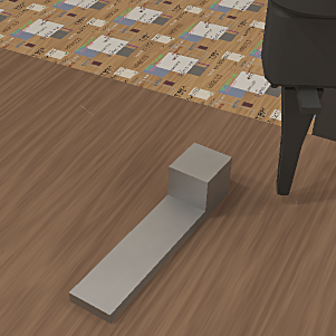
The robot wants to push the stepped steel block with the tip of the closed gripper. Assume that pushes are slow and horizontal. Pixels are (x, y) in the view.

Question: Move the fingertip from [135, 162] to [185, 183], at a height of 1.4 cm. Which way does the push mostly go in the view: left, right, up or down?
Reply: right

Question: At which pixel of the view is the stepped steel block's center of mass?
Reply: [175, 211]

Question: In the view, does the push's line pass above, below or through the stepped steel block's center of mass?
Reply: Above it

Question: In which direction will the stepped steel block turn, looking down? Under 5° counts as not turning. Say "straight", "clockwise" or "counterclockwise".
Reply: clockwise
